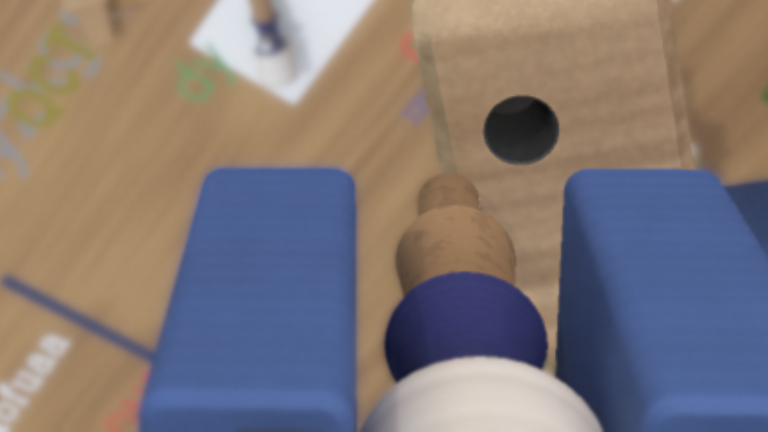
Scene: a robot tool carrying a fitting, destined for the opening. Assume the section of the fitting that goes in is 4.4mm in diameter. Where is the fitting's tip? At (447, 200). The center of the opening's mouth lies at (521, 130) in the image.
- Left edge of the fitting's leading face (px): (417, 206)
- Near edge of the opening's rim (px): (514, 98)
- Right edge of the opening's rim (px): (556, 123)
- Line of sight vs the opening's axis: 25°
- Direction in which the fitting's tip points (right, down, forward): [0.05, -0.22, 0.97]
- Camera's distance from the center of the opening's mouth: 8.6 cm
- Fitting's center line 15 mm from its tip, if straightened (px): (463, 318)
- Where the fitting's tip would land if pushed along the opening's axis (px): (446, 189)

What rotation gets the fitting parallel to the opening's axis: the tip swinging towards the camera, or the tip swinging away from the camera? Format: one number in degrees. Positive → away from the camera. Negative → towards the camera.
-2

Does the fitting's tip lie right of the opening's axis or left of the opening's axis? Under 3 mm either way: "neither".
Left

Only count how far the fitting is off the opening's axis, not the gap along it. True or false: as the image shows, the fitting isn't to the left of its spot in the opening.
False

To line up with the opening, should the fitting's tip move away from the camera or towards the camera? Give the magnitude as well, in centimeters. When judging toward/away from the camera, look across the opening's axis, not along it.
Towards, 0.3 cm

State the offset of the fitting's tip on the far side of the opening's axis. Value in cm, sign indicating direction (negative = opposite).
+0.3
